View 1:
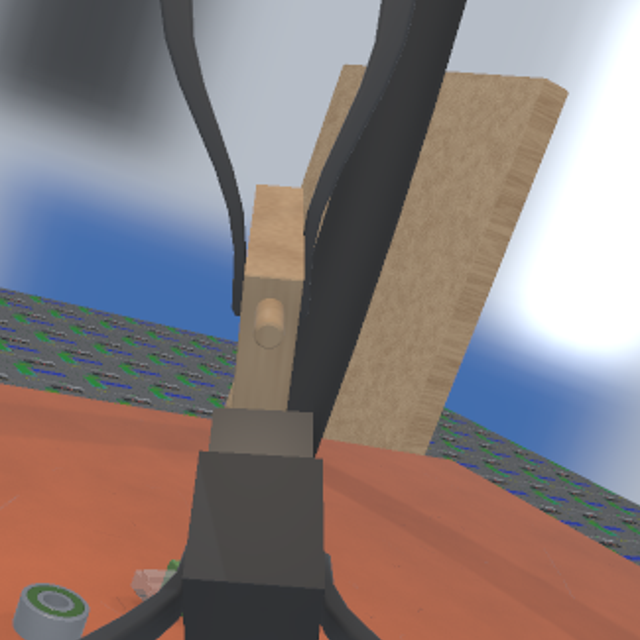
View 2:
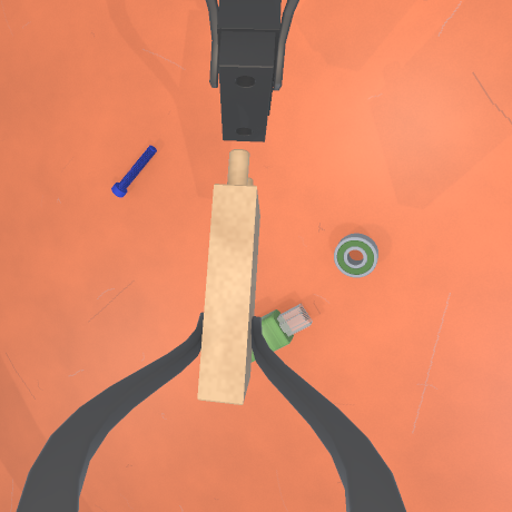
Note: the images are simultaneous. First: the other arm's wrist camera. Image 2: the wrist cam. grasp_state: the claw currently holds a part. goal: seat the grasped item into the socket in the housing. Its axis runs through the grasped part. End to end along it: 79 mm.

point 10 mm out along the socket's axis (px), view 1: (259, 476)
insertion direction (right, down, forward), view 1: [-0.11, 0.62, -0.77]
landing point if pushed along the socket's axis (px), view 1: (255, 494)
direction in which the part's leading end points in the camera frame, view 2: [0.08, -0.98, 0.15]
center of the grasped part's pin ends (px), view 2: (242, 166)
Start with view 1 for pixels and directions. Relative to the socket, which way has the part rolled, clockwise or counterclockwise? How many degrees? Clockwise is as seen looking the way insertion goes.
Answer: 3.1° counterclockwise
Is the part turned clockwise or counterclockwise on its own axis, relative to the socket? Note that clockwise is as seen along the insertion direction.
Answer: counterclockwise
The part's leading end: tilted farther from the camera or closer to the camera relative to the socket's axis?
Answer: closer
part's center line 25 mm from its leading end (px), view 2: (238, 233)
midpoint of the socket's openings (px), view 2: (244, 109)
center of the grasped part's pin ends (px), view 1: (260, 410)
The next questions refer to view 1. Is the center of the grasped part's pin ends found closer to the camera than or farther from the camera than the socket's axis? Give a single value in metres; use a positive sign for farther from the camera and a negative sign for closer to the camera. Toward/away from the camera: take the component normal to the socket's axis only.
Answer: -0.0049
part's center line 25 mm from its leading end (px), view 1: (264, 357)
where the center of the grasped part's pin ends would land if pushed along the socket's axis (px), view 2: (246, 102)
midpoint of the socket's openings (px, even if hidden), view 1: (257, 510)
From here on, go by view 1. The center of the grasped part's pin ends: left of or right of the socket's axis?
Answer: left
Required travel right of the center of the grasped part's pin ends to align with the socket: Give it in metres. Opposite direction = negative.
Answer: 0.0008
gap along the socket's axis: 0.0265 m
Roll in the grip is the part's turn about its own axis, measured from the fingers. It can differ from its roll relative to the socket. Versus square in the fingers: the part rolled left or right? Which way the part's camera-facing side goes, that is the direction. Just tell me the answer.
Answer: right
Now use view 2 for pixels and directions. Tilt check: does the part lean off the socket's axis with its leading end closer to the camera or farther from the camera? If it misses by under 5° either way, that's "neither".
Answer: closer
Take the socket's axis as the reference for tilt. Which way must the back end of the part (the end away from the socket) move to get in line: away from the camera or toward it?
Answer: Toward it
